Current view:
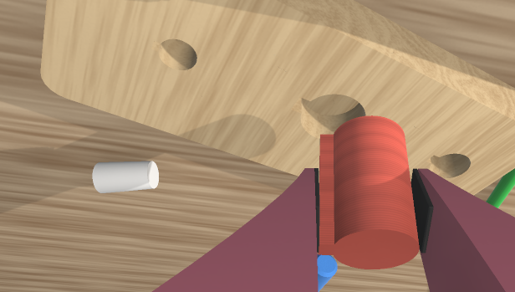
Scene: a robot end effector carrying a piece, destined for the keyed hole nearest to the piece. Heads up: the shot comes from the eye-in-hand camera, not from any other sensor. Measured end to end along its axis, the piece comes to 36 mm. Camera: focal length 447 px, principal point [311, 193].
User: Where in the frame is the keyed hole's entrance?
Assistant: [333, 118]
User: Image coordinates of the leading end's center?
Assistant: [368, 141]
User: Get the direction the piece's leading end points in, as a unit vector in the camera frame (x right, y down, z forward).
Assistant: [0.02, -0.82, 0.57]
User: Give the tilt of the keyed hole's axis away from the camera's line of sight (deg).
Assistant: 46
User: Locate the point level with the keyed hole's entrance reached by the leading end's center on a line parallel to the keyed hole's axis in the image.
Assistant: [363, 94]
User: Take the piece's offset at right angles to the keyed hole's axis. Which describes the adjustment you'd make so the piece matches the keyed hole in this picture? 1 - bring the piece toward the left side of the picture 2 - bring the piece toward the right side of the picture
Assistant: 1
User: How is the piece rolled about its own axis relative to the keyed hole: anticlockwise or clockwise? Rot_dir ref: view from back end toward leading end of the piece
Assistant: Anticlockwise
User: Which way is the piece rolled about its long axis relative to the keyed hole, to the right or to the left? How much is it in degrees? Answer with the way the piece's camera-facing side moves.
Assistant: 29° left
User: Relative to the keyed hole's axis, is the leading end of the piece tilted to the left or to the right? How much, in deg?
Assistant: 1° right
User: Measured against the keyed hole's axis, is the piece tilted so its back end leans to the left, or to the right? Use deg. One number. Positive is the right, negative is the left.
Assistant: -1
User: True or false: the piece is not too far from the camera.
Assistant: True
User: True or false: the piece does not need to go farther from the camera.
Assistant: False
